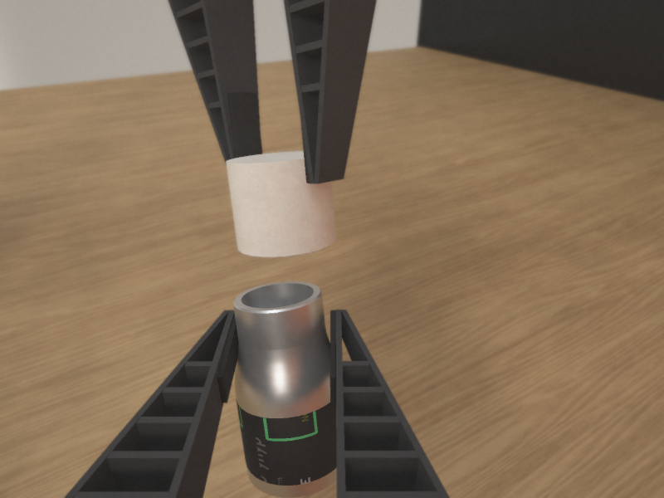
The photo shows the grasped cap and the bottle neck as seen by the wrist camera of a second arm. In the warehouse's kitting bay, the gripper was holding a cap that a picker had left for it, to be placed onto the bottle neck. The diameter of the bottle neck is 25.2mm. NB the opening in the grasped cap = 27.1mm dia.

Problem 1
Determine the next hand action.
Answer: Swing the cap's tail end 2° further from the camera, pivoting on its leading end. Shift the cap 4.6 mm to the left and 11.4 mm nearer to the camera. Then slide it straight on.
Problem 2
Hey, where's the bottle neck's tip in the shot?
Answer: [277, 294]
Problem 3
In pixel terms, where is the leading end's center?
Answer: [287, 243]
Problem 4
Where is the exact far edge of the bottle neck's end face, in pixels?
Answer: [276, 282]
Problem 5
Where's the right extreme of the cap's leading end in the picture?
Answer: [335, 237]
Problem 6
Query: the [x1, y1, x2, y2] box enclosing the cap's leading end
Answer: [238, 230, 336, 257]
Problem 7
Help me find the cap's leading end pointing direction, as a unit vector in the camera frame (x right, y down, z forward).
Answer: [0.08, 0.96, 0.26]
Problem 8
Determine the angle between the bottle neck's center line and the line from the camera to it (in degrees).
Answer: 72°
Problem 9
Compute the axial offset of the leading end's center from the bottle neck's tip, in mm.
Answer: 12.1 mm
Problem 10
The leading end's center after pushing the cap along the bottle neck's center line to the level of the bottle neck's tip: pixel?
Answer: [291, 281]
